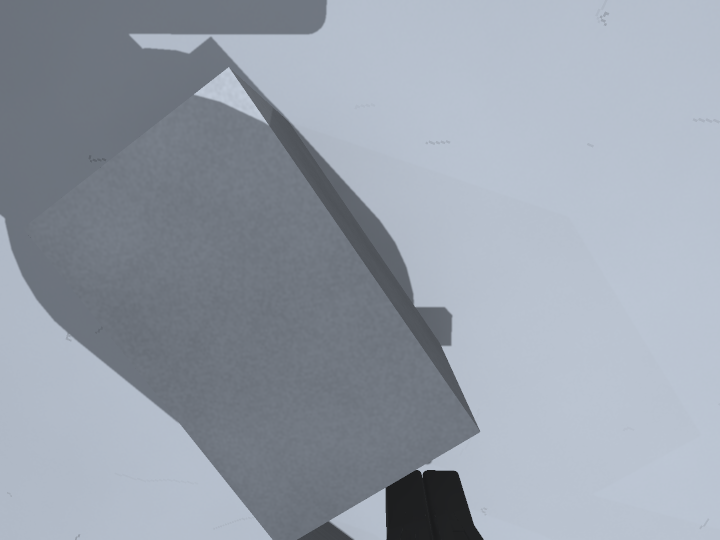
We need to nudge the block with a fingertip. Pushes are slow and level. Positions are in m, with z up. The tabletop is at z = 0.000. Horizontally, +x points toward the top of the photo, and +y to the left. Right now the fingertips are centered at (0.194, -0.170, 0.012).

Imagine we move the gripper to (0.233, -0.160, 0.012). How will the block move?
It slides, and turns counterclockwise by about 10° (seen from above).
